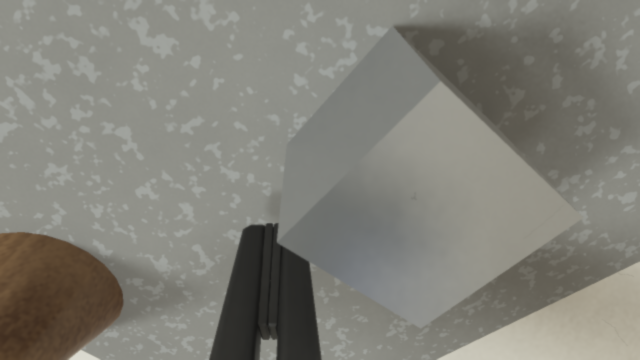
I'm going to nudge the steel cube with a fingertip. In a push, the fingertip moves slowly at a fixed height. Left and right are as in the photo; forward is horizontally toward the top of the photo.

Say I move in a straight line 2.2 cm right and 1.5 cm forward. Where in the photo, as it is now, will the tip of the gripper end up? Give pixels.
(357, 183)

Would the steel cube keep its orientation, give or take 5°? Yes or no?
Yes
